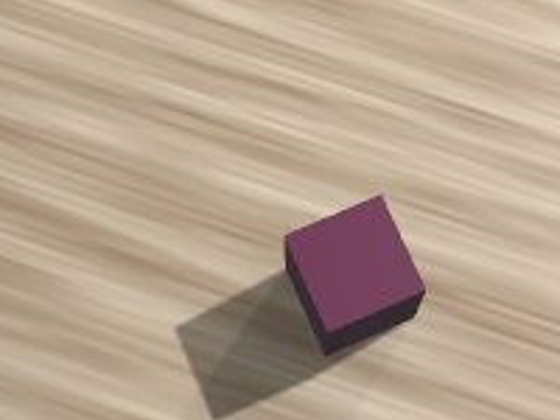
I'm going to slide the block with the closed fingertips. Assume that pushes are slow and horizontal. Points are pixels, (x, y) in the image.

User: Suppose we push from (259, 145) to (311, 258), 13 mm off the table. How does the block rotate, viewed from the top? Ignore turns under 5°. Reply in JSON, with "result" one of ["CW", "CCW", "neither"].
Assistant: {"result": "CCW"}
